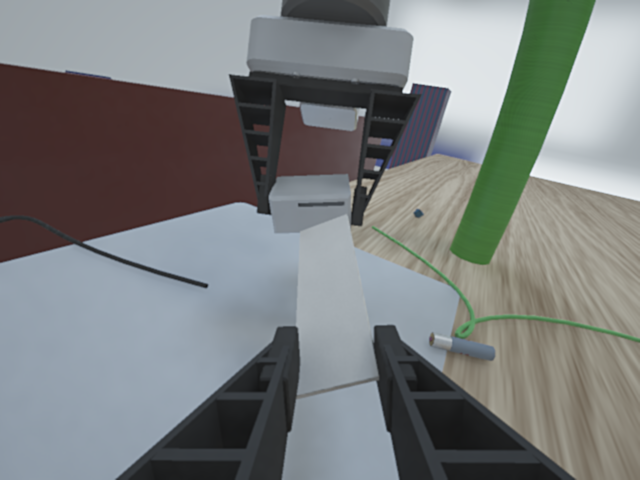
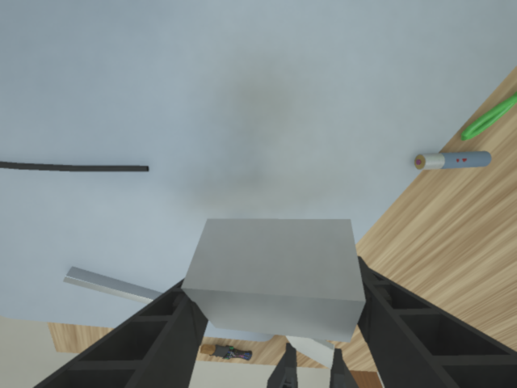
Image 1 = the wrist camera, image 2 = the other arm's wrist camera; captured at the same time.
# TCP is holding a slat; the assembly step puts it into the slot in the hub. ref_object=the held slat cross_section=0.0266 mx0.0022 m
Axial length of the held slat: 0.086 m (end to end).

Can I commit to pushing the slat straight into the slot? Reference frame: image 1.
No. Swing the slat's tail end 3.4° left and 5.4° towards the camera, pivoting on its leading end. Roll it 20.4° clockwise, as seen from its tail end. Shift the slat 1.8 mm left and 2.5 mm towards the camera. Then slide it straight in.
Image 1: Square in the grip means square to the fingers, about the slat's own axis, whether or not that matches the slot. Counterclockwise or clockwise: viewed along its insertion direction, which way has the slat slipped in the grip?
It has slipped counterclockwise in the grip.
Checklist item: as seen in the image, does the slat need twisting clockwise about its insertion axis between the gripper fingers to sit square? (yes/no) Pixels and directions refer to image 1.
Yes
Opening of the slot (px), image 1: x=321, y=204
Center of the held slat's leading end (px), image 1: x=323, y=224
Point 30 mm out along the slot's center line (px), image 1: x=319, y=229
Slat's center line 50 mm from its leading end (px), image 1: x=328, y=296
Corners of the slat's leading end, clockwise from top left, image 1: x=300, y=231, x=346, y=214, x=347, y=217, x=301, y=234
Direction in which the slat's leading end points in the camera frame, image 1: [-0.03, -0.60, 0.80]
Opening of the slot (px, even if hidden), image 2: x=297, y=322
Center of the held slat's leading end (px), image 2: x=303, y=332
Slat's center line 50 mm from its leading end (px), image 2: x=309, y=349
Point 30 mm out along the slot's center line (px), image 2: x=300, y=345
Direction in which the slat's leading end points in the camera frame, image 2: [-0.22, -0.64, -0.73]
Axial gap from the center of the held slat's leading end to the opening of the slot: 19.8 mm
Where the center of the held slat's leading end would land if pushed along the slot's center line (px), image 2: x=301, y=315
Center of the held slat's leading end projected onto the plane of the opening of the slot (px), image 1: x=324, y=208
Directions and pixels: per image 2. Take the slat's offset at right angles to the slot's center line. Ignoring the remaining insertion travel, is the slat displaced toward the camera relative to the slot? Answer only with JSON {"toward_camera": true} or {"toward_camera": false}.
{"toward_camera": false}
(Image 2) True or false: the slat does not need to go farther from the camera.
True
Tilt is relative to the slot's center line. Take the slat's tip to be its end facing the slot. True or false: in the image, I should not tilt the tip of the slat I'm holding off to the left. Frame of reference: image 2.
True
